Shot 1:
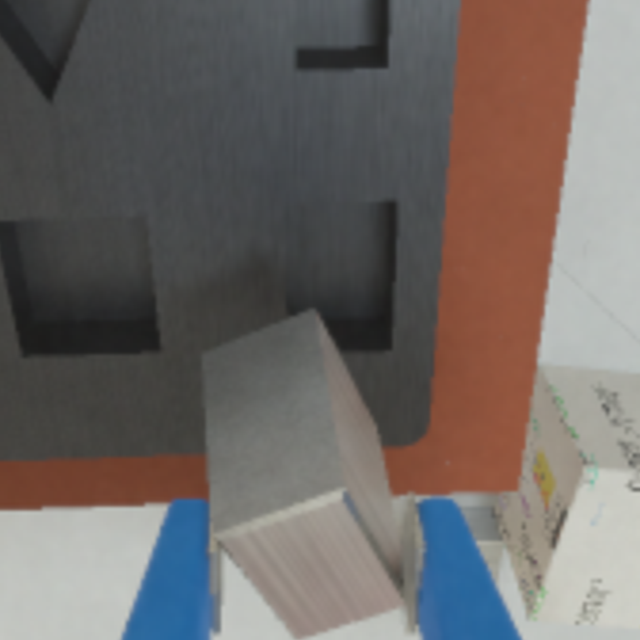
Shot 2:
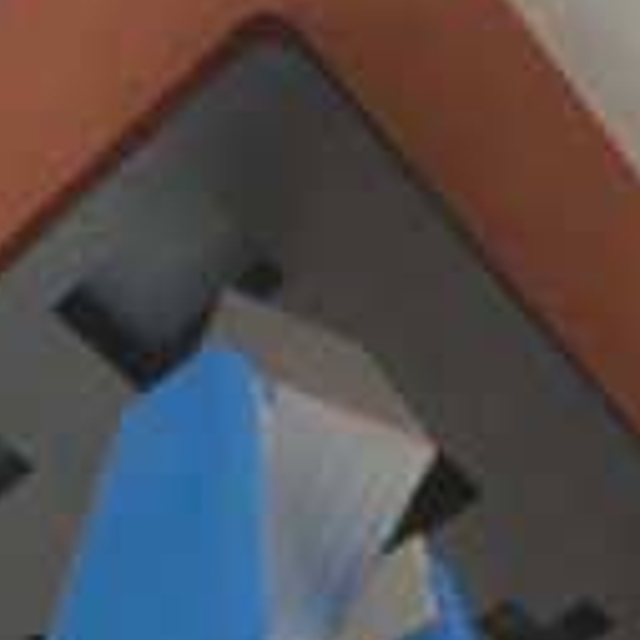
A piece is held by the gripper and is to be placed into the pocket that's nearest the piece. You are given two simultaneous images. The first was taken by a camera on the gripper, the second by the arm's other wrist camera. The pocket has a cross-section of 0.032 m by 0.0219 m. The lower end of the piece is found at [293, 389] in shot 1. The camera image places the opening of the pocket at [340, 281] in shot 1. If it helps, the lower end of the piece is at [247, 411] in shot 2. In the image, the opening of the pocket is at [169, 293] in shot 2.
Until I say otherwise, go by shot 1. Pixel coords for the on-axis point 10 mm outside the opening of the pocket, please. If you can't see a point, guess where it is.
[344, 303]
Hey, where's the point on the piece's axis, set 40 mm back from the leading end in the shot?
[316, 562]
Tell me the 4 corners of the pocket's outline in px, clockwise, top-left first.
[283, 204], [398, 200], [392, 351], [287, 354]
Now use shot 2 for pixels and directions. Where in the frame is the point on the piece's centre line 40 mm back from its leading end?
[295, 526]
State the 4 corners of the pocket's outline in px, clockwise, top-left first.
[49, 309], [195, 179], [289, 278], [145, 397]
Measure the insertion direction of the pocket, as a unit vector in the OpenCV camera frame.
[-0.05, -0.56, 0.83]
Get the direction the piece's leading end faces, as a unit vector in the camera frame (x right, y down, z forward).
[-0.16, -0.40, 0.90]
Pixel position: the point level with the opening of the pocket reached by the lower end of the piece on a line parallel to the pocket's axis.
[240, 316]
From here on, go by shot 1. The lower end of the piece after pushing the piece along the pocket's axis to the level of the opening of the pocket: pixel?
[288, 309]
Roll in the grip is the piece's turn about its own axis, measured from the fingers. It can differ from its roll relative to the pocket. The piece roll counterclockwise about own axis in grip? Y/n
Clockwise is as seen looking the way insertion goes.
yes
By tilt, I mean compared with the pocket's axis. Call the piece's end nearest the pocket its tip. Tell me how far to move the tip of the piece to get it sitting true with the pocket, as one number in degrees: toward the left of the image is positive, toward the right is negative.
-2°
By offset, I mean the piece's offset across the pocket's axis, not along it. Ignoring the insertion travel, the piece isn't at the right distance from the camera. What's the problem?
It's too far from the camera.
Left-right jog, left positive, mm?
-11.1 mm
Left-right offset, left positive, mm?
11.1 mm
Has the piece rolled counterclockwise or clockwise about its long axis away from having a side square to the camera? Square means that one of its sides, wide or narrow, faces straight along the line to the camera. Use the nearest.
counterclockwise
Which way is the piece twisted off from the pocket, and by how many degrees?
Counterclockwise, 23°
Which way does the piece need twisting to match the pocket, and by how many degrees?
Clockwise, 23°
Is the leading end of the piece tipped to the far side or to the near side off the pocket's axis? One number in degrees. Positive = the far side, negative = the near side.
-11
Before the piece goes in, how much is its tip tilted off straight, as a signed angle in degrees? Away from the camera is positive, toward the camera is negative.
-11°
